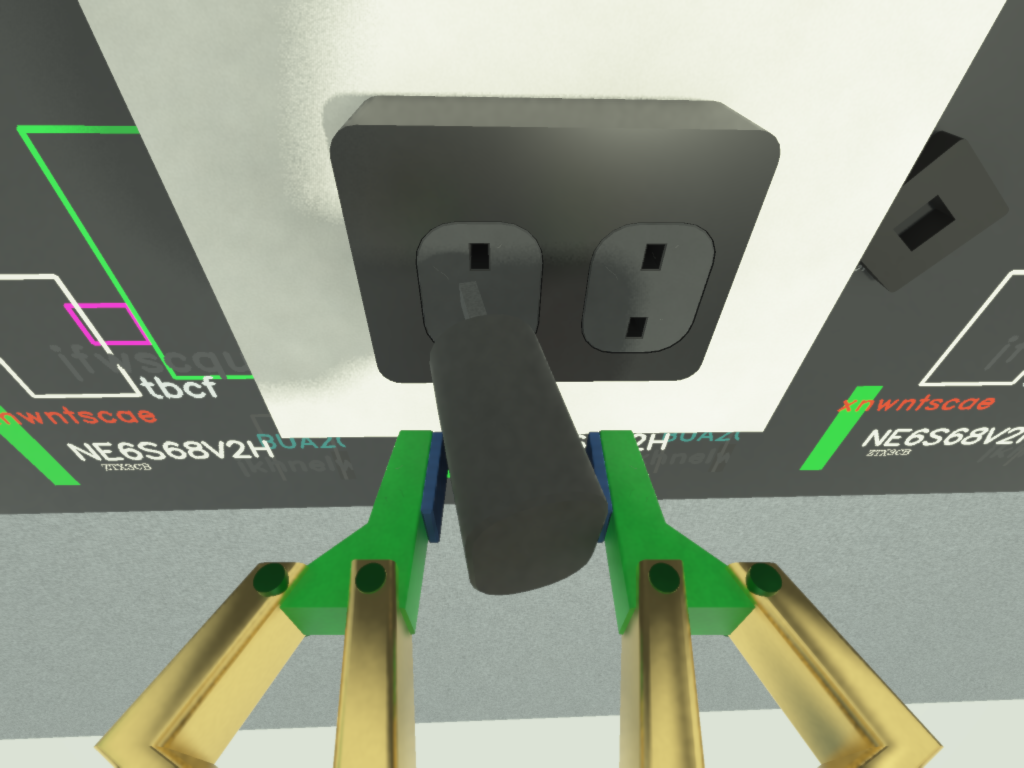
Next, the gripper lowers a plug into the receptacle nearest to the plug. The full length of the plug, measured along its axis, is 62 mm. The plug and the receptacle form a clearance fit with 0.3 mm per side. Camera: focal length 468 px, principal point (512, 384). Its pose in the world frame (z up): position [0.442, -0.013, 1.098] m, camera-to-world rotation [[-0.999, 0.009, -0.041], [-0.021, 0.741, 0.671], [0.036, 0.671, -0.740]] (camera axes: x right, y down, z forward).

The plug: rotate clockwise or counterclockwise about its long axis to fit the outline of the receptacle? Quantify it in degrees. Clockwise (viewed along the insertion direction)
clockwise, 1 degree
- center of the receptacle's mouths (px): (480, 295)
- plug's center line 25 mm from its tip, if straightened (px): (466, 392)
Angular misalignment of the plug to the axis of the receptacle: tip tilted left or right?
left
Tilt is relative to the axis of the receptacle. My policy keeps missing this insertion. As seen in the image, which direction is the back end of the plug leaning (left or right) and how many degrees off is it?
Right, 13 degrees
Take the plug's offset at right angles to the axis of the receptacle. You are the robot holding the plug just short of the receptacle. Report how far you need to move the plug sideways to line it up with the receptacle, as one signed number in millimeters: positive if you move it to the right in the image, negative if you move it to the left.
+2.5 mm
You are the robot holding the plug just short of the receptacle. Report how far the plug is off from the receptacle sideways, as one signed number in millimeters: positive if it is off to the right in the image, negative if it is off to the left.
-2.5 mm
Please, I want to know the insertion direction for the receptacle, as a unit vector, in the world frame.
[0.00, 0.00, -1.00]
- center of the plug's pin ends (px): (470, 326)
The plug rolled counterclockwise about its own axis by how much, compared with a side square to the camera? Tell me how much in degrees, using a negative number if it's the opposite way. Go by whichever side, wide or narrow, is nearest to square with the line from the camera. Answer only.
-9
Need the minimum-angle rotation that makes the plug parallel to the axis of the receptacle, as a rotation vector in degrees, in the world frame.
[5, 12, 0]
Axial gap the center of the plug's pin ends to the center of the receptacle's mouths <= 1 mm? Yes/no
no
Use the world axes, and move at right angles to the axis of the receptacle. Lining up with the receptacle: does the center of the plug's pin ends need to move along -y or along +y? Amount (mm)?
-y, 4.1 mm
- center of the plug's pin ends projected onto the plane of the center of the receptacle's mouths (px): (471, 308)
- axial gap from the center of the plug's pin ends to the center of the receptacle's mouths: 8.6 mm
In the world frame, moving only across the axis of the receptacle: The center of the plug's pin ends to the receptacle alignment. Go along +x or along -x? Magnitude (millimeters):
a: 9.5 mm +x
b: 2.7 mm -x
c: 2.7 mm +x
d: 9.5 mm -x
b
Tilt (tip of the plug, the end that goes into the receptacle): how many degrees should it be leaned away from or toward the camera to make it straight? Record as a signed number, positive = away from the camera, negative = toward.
5°
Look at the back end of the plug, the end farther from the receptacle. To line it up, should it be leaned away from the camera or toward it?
Toward it
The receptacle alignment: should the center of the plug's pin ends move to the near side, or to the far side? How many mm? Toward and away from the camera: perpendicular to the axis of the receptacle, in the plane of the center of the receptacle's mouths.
near side, 4.3 mm
